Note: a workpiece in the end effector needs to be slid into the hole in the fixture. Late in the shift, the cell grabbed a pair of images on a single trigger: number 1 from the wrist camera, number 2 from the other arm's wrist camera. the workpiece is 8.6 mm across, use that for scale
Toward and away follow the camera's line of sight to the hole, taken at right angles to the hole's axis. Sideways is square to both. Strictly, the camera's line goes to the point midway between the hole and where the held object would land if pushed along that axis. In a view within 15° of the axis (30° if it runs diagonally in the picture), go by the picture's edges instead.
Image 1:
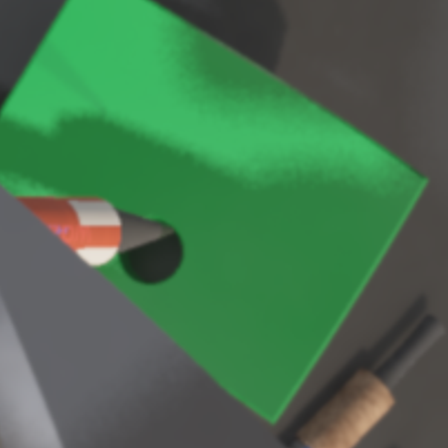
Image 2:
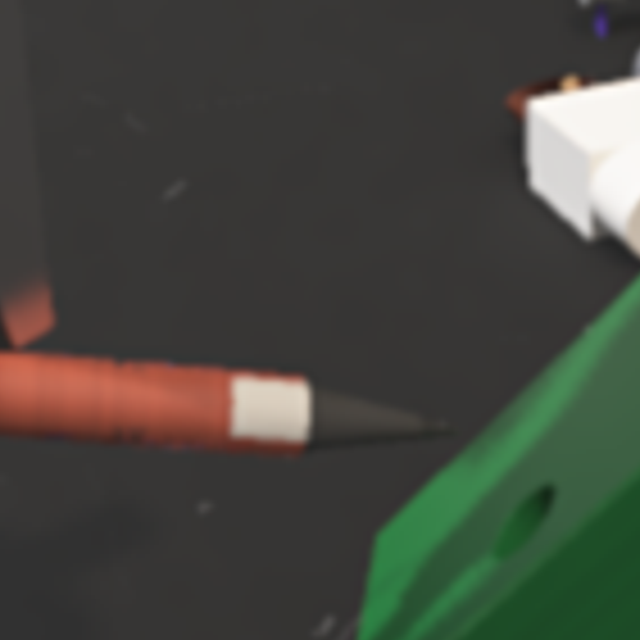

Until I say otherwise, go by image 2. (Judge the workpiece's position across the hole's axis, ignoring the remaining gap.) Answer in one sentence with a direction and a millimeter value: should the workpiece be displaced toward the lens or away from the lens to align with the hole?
It should be displaced 3.1 mm toward the lens.
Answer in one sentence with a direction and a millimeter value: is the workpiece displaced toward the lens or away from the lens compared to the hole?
It is displaced 3.1 mm away from the lens.
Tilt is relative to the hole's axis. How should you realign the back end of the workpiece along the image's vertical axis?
Tilt it up
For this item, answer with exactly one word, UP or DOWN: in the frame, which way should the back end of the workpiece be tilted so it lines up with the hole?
UP
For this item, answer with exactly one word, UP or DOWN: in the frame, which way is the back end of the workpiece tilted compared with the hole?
DOWN
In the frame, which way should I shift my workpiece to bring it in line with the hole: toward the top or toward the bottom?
bottom
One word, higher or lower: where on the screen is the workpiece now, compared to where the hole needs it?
higher
